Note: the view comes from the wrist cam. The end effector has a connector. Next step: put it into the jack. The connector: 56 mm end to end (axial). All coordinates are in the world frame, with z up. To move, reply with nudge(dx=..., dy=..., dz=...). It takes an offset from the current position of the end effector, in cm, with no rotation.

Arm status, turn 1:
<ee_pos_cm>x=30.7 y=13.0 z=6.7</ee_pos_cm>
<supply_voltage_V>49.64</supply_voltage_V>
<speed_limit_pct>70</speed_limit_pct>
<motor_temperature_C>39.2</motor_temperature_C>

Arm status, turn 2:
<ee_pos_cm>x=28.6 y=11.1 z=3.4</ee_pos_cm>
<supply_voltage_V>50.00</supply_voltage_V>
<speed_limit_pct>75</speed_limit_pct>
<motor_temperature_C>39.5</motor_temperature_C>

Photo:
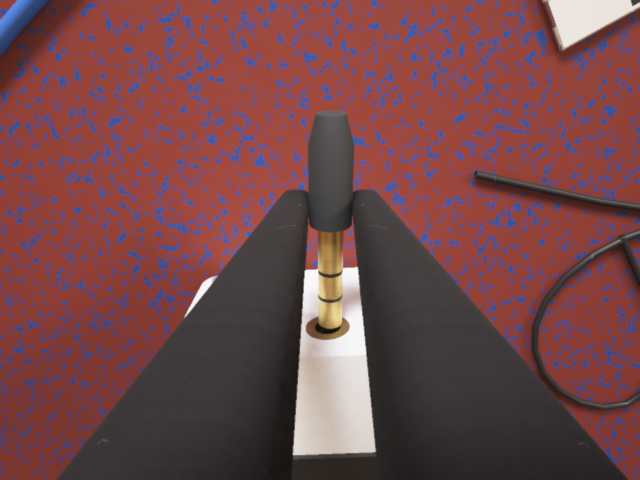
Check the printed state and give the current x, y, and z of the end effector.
x=28.6 y=11.1 z=3.4
